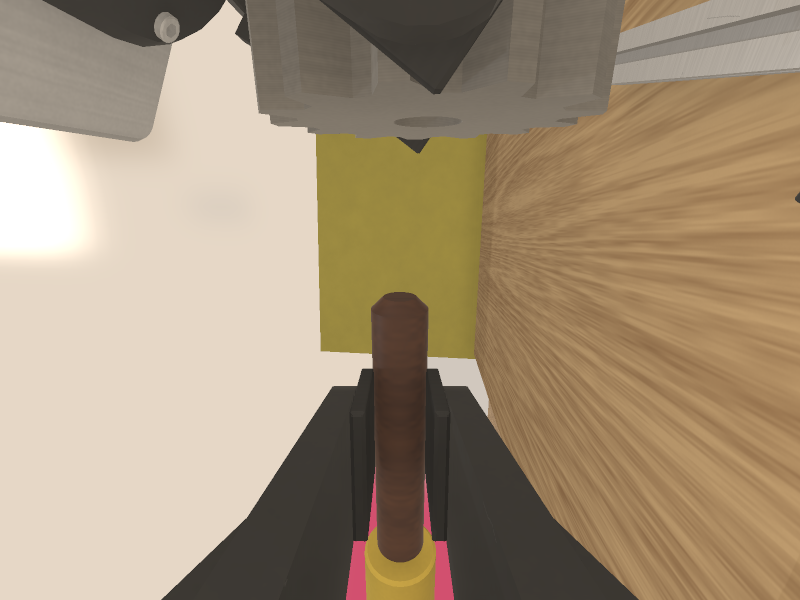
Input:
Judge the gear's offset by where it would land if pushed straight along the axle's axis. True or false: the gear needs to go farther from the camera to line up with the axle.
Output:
False
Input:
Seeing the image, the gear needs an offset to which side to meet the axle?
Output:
The left
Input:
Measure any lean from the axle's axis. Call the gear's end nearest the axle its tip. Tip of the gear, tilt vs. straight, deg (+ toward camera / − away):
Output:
-2°
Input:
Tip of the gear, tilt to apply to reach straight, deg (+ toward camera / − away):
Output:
2°
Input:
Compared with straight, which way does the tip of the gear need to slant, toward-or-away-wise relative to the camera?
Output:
Toward the camera
